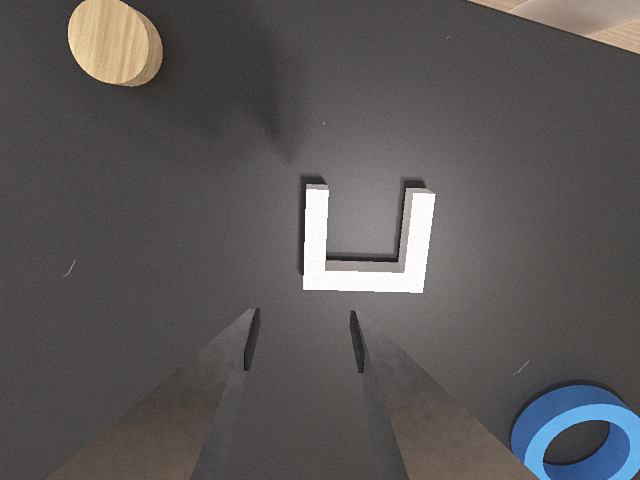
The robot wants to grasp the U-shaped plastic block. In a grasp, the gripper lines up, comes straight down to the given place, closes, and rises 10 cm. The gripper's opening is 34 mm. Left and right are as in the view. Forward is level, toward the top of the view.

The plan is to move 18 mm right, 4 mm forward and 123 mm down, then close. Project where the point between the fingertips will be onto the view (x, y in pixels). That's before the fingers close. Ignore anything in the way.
(335, 223)

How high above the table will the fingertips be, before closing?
32 mm

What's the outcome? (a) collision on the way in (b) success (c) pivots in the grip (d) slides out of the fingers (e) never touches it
e

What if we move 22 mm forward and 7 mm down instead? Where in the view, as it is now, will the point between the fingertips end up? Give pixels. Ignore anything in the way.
(305, 255)

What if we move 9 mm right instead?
(329, 317)

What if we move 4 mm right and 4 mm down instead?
(315, 311)

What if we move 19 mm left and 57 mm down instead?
(269, 263)

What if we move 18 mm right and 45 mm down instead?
(343, 272)

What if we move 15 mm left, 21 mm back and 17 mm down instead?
(272, 342)

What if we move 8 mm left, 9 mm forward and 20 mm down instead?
(287, 275)
